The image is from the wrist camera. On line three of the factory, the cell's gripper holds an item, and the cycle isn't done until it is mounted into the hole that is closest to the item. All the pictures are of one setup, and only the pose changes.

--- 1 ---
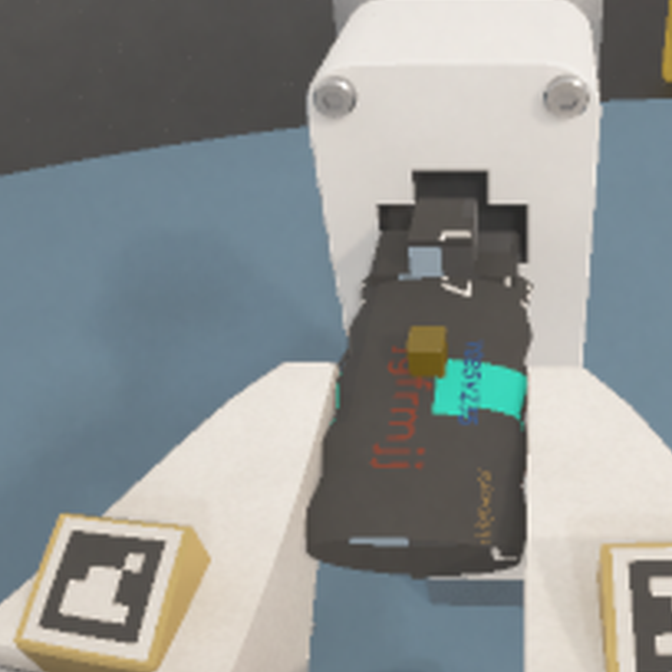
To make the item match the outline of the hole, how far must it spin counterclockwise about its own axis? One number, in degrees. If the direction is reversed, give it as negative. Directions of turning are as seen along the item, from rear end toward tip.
0
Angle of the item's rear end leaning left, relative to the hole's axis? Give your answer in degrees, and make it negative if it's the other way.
0
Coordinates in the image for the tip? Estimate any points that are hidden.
(450, 253)
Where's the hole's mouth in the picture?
(453, 234)
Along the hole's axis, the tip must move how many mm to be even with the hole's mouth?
5.5 mm

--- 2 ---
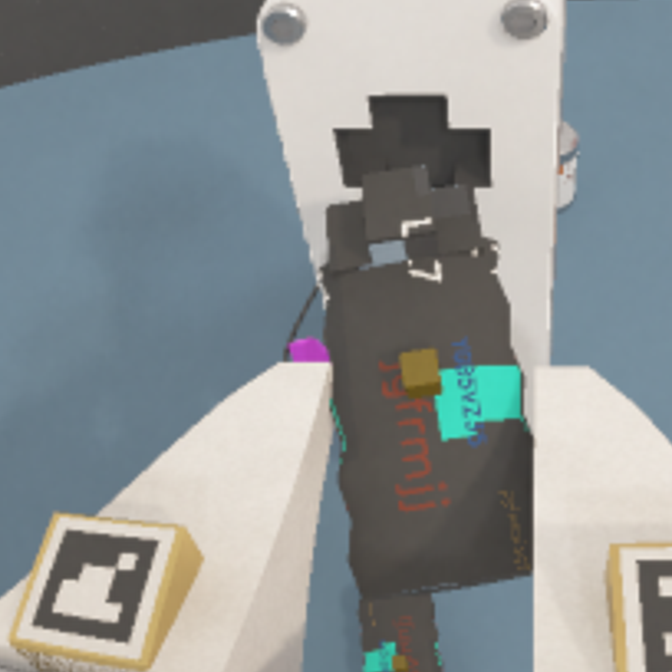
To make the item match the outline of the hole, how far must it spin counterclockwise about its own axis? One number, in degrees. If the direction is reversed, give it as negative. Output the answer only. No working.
0
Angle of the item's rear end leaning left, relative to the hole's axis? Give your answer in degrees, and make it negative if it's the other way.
-15
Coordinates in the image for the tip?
(401, 209)
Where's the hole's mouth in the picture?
(413, 158)
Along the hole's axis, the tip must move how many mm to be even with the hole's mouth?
12.7 mm

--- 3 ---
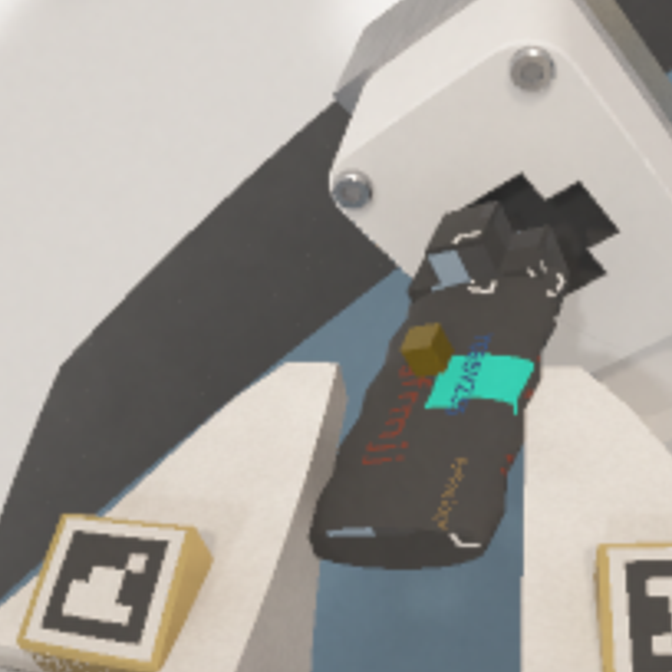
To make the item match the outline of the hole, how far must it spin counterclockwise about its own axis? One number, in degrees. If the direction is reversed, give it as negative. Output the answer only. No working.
15
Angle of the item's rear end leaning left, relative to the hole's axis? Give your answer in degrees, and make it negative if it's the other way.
11
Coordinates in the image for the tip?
(498, 259)
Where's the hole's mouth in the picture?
(536, 242)
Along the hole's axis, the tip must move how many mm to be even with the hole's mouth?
3.6 mm

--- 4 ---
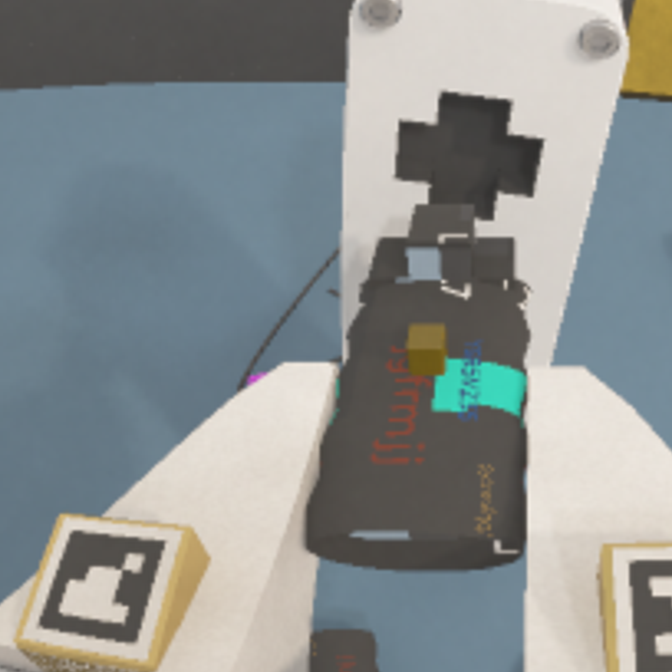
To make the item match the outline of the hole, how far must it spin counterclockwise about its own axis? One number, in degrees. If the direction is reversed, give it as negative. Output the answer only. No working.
-8
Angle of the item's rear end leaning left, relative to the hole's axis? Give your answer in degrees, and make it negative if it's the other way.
0
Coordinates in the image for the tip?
(448, 258)
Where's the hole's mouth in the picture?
(467, 159)
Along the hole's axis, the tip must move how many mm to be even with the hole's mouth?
18.3 mm

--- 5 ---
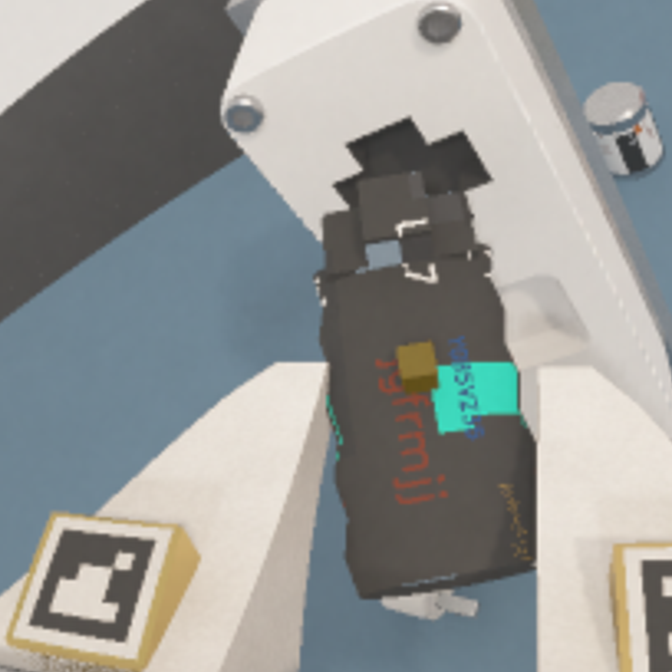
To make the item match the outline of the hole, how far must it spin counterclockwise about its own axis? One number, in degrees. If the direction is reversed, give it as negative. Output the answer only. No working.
23
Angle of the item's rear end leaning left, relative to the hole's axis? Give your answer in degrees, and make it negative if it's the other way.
-8
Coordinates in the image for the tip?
(396, 219)
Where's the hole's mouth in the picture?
(412, 182)
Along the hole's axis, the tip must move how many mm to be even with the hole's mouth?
14.6 mm
